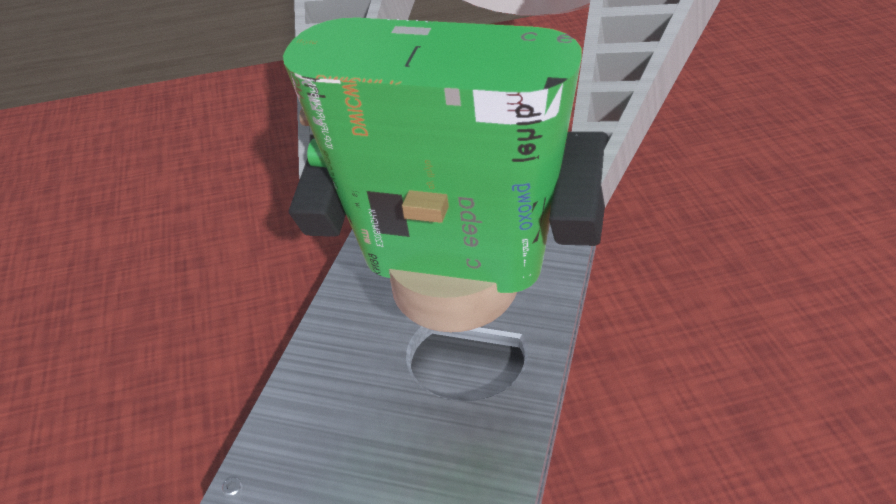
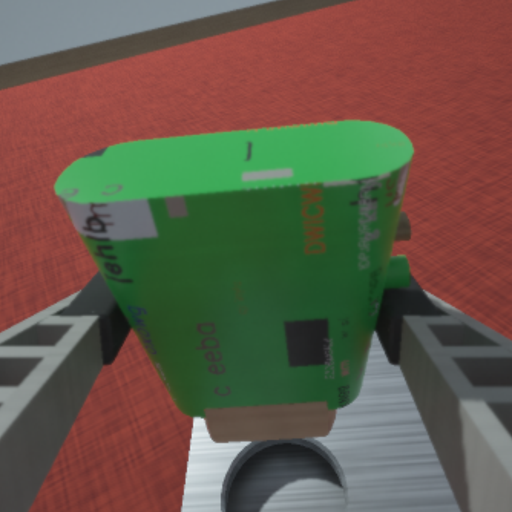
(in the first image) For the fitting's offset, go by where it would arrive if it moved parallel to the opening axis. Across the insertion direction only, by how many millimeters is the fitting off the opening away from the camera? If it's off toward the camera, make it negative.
-4.5 mm
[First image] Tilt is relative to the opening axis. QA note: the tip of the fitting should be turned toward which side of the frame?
Left
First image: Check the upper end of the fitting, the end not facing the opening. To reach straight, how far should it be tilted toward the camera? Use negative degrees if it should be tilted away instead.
-2.3°
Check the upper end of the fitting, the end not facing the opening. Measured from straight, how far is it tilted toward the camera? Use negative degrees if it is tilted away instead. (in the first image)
2.3°
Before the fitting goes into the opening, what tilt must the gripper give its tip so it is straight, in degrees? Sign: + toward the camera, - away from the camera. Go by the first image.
+2.3°
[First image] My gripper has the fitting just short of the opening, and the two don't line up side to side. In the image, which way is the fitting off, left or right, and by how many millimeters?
Left, 1.5 mm
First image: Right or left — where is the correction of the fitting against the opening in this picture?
Right
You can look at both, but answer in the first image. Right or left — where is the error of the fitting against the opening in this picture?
Left
